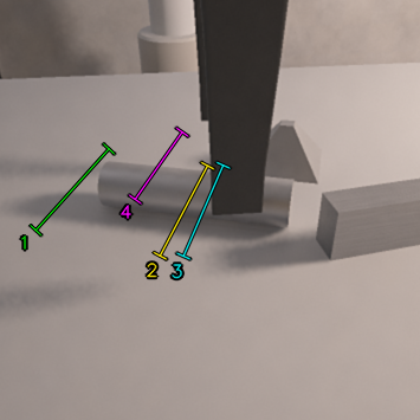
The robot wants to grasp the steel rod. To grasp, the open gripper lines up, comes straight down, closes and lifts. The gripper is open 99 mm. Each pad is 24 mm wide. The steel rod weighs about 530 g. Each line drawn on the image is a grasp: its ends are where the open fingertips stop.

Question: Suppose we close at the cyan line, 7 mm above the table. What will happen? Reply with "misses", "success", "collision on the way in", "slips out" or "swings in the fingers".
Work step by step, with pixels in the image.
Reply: Open fingertips: [183, 256] and [223, 165]
Way in: clear.
The fingers overlap it by 21 mm from their tips.
Width at the pads: 27 mm
Once gripped, the pads press on it head-on.
Weight: about 530 g
Center of mass: [196, 193], 6 mm horizontally from the middle of where it's gripped
The pads can hold that.
Answer: success
